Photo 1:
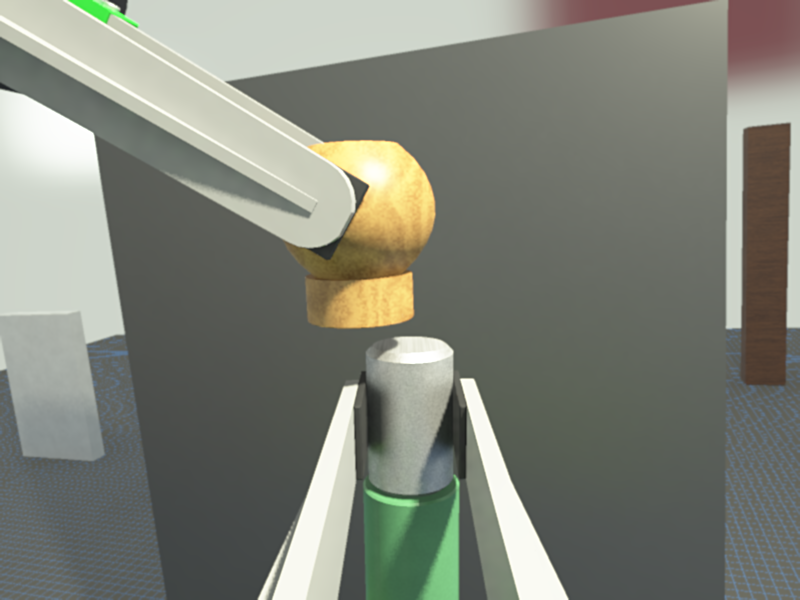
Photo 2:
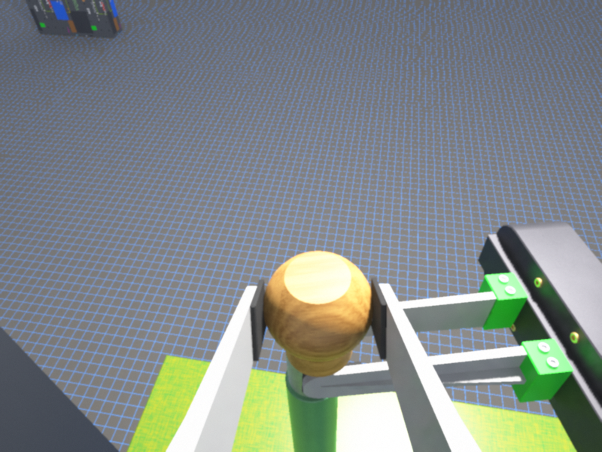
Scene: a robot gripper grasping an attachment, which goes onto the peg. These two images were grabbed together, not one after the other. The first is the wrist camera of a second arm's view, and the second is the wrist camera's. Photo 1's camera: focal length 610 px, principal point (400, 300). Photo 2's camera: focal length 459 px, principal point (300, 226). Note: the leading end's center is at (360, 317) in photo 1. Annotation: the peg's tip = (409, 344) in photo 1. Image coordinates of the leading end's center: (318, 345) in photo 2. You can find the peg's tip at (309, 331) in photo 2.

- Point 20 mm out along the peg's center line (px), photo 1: (408, 275)
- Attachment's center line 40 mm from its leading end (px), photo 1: (354, 172)
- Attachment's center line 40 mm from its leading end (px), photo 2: (317, 288)
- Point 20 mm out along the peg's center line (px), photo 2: (308, 305)
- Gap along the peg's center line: 8 mm
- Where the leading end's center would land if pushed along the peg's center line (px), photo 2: (319, 356)
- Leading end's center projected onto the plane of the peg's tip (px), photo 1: (361, 347)
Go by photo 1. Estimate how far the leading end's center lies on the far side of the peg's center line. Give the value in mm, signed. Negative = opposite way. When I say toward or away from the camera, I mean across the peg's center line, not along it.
-2
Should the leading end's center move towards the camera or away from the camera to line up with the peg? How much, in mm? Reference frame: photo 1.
Away, 2 mm
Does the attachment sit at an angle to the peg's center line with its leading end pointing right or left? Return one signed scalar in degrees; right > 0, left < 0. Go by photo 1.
1
